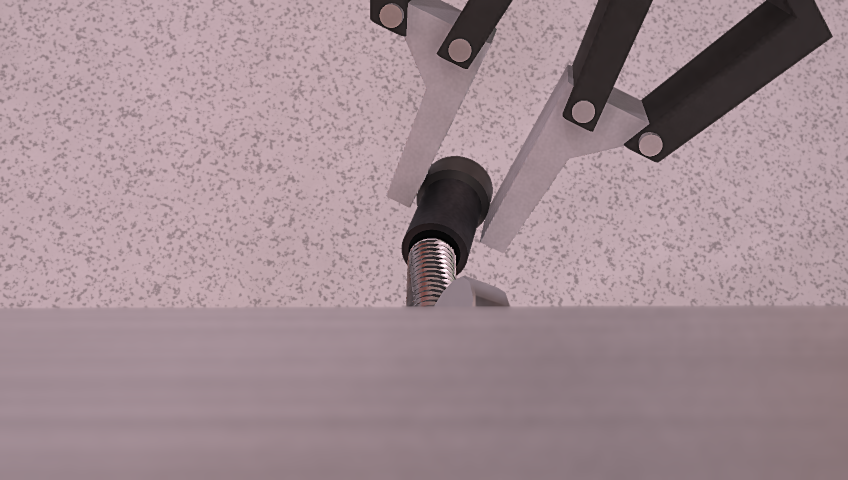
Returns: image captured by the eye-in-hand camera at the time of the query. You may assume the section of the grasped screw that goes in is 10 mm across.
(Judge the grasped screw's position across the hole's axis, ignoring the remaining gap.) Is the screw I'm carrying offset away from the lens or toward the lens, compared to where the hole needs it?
It's offset toward the lens.
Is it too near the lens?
Yes
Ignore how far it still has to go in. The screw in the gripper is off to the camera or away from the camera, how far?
To the camera, 1 mm.
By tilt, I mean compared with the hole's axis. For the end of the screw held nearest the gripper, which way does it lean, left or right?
right
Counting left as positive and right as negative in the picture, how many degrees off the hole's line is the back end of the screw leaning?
-11°
